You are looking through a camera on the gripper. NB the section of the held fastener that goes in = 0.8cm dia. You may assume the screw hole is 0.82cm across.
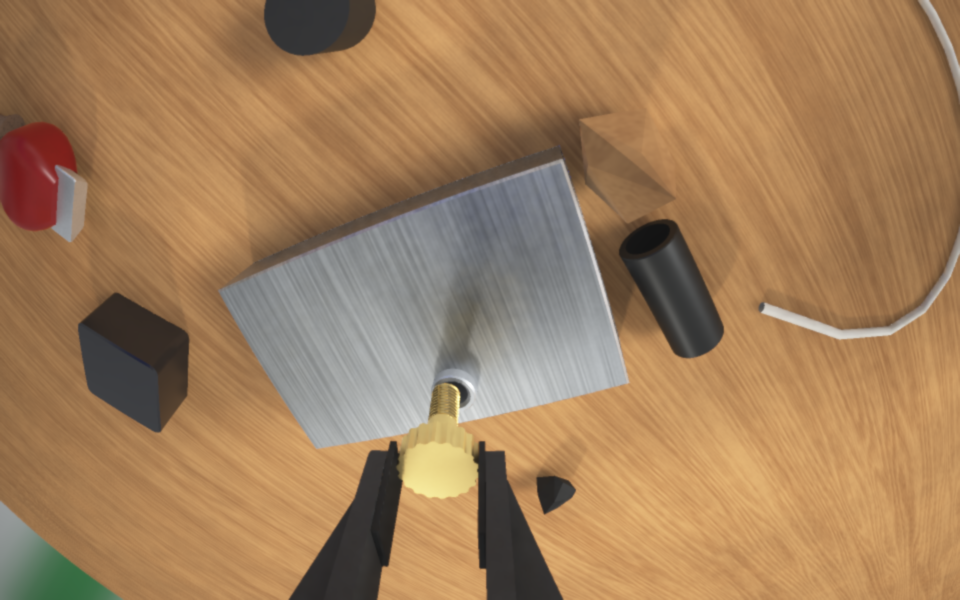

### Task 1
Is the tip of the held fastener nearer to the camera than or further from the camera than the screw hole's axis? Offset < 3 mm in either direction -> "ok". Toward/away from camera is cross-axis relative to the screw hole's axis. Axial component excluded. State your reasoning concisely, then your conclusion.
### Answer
Tip at (445, 393), screw hole at (453, 395)
Gap along the axis ≈ 0.6 mm
Pushed straight in, it lands at (446, 392)
Its miss has a component of 0.3 px nearer to the camera
Scale that way ≈ 2.76 px/mm
Offset = 0.3 / 2.76 = 0.1 mm
Final answer: ok
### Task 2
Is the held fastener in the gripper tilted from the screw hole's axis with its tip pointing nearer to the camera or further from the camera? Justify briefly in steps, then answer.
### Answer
If it were straight, the held fastener would be seen about 39° from end-on
It's seen about 37° from end-on
Its back end leans 39 - 37 = 2° nearer to the camera, so its tip points further from the camera
Final answer: further
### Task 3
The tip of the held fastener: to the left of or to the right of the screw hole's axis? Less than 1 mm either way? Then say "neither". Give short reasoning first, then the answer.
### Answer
Tip at (445, 393), screw hole at (453, 395)
Gap along the axis ≈ 0.6 mm
Pushed straight in, it lands at (446, 392)
Its miss has a component of 7.2 px to the left
Scale that way ≈ 3.57 px/mm
Offset = 7.2 / 3.57 = 2.0 mm
Final answer: left
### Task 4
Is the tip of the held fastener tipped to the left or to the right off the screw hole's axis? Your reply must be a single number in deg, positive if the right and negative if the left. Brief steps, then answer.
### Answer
Tip at (445, 393)
30 mm back along its center line: (437, 471)
If it were straight, that would be at (422, 470)
The difference has a component of 14.8 px to the right
At about 4.35 px/mm, that's 14.8 / 4.35 = 3.4 mm
Its back end leans asin(3.4 / 30) = 7° that way, so its tip points to the left
Final answer: -7
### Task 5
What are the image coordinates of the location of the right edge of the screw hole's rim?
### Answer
(467, 399)
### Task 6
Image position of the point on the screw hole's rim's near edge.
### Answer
(456, 384)
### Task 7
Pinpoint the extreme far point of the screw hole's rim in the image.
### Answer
(449, 405)
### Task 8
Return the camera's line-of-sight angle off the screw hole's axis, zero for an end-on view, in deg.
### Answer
39°
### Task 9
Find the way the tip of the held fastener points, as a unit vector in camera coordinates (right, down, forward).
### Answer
[0.00, -0.43, 0.90]
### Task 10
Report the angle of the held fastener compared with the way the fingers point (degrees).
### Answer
0°
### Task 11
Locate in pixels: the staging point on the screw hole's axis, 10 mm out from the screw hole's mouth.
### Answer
(446, 417)
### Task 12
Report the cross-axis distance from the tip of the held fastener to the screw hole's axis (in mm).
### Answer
2.0 mm
